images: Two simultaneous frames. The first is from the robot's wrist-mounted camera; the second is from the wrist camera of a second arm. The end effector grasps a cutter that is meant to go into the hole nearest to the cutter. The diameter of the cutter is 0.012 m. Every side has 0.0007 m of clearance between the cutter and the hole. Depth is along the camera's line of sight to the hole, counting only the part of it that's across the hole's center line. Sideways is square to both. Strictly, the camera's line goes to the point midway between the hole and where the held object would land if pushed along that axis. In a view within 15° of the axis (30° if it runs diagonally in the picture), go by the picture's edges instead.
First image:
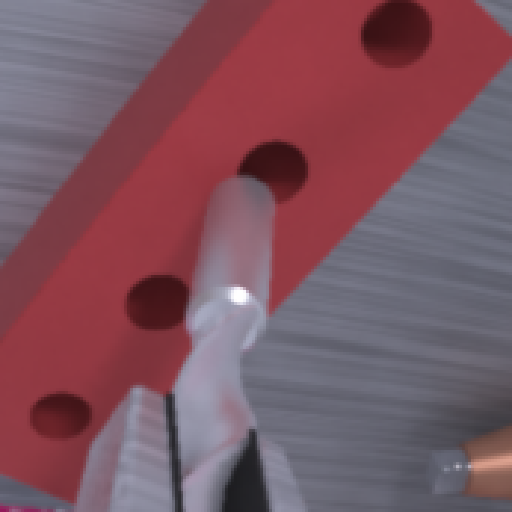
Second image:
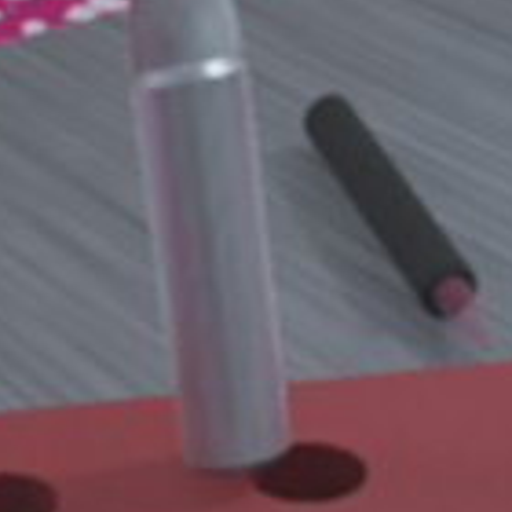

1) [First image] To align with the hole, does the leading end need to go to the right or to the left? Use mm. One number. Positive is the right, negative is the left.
7.3
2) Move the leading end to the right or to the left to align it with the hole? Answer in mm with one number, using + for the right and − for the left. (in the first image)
7.3
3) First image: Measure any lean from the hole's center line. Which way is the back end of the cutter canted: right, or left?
It's canted left.
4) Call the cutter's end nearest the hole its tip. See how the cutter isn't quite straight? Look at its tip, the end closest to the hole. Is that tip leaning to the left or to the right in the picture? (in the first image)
Right
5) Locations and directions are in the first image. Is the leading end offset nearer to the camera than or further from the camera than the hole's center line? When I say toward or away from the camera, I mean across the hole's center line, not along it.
Further
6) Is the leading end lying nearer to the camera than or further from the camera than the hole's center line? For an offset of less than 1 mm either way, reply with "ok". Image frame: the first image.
Further
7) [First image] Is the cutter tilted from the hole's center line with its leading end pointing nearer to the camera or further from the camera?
Further
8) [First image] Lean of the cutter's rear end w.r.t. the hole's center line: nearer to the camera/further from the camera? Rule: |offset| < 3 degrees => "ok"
Nearer
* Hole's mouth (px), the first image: (272, 173)
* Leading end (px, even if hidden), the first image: (242, 202)
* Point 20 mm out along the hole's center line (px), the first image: (300, 229)
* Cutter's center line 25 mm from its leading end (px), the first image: (233, 268)
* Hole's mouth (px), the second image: (306, 472)
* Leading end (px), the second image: (238, 460)
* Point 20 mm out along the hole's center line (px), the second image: (315, 306)
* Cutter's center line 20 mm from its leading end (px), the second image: (214, 282)
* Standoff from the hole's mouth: 1.4 mm
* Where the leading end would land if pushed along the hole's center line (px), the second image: (237, 472)
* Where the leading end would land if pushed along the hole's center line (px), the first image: (240, 199)
